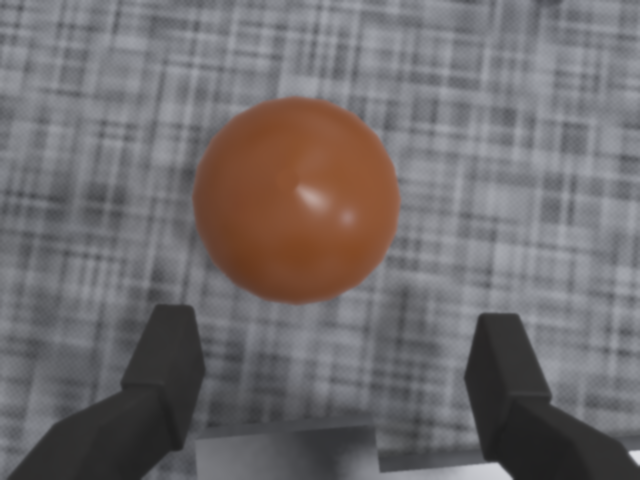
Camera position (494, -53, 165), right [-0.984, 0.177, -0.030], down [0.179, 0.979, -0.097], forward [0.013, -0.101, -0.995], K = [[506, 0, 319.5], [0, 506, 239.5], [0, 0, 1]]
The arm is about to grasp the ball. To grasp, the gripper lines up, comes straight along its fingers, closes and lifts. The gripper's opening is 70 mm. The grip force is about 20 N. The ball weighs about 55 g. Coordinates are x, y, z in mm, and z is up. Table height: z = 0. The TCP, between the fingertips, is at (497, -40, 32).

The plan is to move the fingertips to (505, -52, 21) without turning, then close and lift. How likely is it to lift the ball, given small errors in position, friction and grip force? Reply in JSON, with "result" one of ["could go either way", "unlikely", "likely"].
{"result": "unlikely"}

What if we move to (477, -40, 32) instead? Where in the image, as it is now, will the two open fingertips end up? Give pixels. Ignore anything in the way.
(278, 325) and (549, 333)

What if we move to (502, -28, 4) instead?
(214, 369) and (438, 376)

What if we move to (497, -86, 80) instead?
(87, 105) and (489, 110)

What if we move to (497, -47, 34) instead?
(194, 311) and (466, 318)
